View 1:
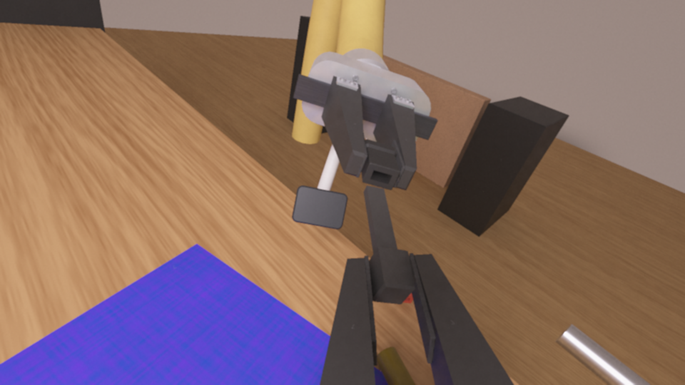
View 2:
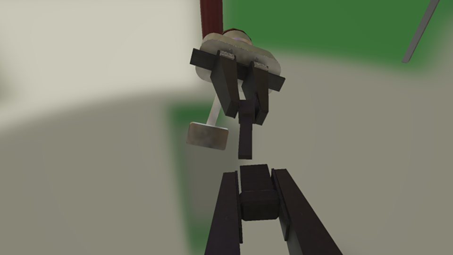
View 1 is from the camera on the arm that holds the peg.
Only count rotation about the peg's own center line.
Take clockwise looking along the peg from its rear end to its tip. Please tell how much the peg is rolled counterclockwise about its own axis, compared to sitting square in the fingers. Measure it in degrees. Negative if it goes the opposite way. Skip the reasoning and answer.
-22
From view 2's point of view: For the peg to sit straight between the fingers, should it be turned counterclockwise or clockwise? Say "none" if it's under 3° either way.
Clockwise
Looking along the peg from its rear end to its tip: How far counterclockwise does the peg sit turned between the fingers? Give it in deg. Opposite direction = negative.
-22
